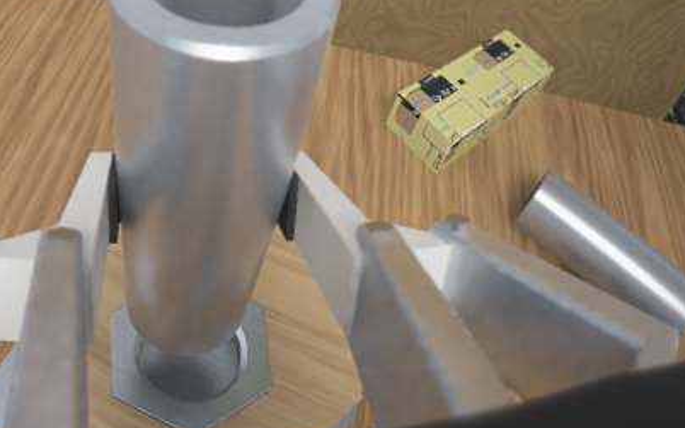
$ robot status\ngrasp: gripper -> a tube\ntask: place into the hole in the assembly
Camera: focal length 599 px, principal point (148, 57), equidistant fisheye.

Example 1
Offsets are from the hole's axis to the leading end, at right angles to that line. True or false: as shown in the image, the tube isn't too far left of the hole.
False
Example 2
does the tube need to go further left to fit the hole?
no
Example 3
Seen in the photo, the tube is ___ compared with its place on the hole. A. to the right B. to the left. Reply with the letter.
B
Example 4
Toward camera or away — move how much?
3.0 mm toward the camera.
